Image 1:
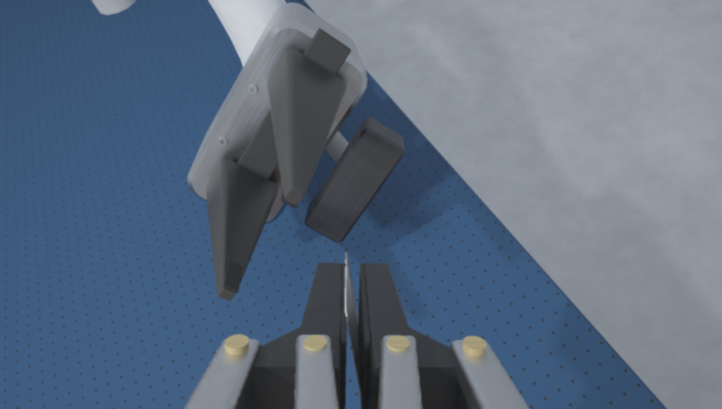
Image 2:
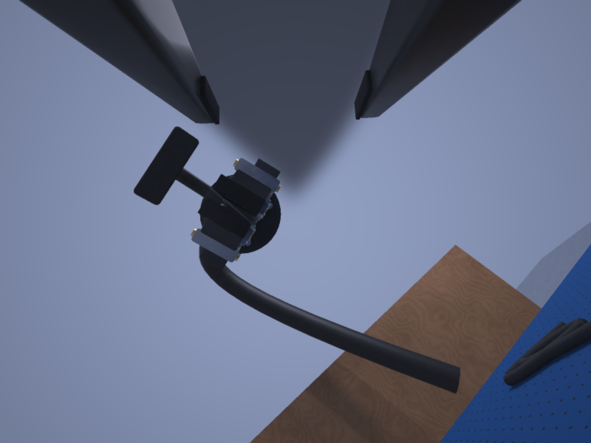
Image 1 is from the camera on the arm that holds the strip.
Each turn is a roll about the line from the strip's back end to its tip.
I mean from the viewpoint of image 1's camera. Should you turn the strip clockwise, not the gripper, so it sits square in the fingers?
Yes
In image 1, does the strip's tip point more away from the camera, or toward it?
Away
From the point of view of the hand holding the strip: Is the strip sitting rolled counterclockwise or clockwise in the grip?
Counterclockwise
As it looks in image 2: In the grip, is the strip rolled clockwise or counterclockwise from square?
Clockwise
